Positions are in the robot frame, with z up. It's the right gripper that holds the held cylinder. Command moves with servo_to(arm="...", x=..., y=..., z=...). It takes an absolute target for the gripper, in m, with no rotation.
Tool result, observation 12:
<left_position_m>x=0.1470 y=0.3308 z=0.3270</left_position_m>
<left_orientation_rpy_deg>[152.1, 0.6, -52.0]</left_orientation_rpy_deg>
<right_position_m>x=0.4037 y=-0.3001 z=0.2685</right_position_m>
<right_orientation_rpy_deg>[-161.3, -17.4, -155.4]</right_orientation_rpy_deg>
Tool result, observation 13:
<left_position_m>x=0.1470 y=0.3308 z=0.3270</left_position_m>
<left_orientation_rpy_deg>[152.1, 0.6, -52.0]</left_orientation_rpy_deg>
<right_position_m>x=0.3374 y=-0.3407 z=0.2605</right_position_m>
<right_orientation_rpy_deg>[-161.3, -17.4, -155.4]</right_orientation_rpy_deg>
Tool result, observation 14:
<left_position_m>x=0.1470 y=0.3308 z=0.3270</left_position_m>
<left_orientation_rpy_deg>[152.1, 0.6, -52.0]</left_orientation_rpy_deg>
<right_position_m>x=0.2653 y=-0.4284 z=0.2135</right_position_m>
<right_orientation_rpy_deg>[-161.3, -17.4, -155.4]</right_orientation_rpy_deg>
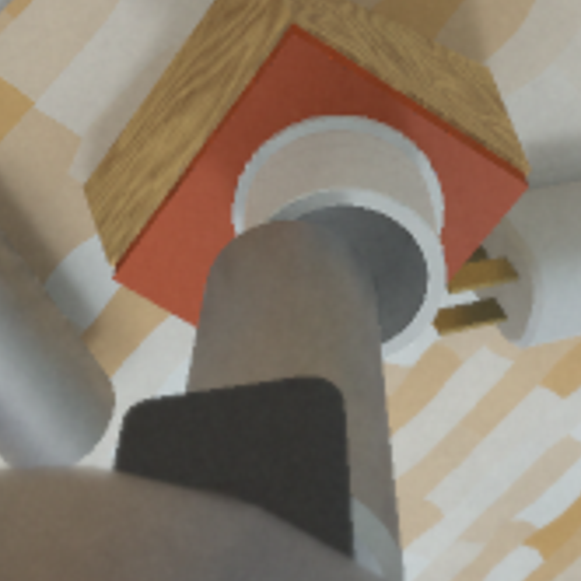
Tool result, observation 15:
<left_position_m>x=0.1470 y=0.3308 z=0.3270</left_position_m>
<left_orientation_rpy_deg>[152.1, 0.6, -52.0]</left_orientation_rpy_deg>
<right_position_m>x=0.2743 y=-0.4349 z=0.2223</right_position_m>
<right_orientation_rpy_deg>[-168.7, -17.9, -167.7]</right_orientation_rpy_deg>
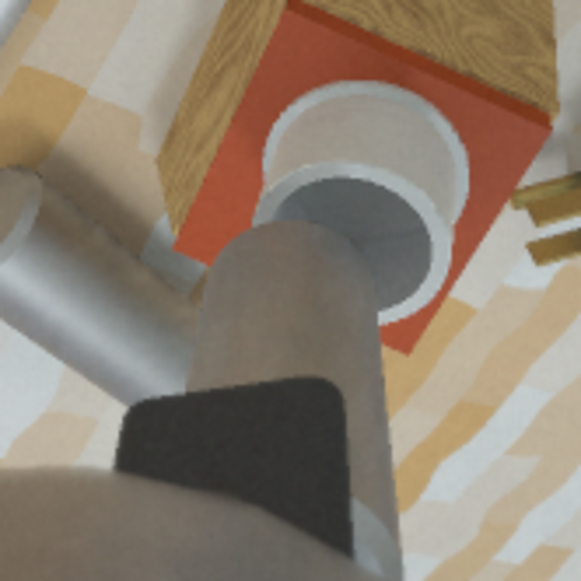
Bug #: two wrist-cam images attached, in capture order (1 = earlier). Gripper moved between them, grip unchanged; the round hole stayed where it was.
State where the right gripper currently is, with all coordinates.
x=0.2743 y=-0.4349 z=0.2223
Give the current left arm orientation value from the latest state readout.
[152.1, 0.6, -52.0]
